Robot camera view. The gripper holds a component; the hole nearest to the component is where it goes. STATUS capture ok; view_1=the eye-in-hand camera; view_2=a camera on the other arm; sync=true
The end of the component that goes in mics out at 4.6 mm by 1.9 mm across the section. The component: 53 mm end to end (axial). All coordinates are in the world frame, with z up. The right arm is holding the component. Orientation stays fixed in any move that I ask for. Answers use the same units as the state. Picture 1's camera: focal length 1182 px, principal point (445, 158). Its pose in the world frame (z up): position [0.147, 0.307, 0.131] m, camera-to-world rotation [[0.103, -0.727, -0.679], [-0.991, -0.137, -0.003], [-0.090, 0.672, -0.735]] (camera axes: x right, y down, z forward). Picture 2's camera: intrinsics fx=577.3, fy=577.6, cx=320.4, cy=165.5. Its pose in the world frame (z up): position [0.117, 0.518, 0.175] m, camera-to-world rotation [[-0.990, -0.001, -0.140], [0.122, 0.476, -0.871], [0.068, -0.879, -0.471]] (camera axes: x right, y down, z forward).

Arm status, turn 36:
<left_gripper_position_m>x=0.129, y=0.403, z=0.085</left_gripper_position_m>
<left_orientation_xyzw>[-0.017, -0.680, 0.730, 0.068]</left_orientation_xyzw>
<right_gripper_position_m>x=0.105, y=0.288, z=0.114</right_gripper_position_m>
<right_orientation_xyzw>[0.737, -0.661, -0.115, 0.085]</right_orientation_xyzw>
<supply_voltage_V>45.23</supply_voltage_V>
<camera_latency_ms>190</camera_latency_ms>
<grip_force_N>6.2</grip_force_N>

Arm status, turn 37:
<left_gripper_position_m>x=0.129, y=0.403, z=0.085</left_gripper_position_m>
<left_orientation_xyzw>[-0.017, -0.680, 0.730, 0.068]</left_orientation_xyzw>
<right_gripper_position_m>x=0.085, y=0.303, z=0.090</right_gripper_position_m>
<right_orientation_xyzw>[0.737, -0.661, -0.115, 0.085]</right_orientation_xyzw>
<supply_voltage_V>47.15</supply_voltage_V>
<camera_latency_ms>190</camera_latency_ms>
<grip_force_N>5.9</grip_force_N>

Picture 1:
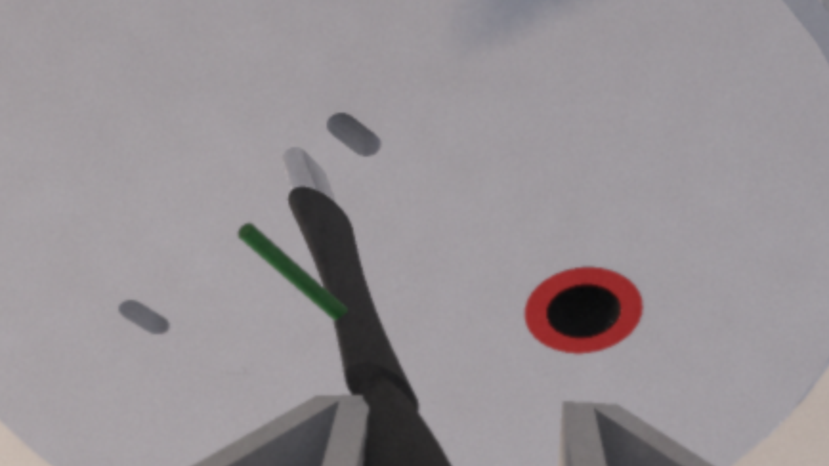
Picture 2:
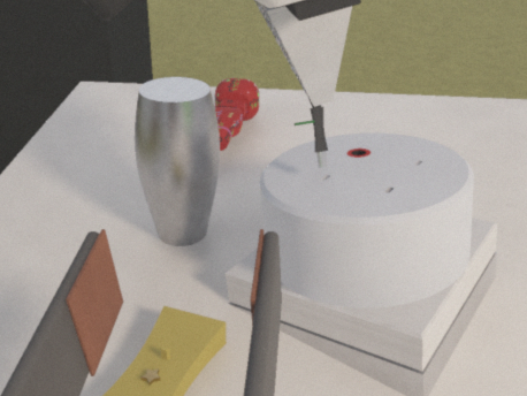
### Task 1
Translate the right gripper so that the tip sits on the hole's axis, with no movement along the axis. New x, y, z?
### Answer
x=0.084, y=0.299, z=0.090
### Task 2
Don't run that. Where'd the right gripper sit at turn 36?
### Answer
x=0.105, y=0.288, z=0.114
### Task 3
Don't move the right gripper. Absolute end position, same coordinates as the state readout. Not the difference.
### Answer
x=0.085, y=0.303, z=0.090
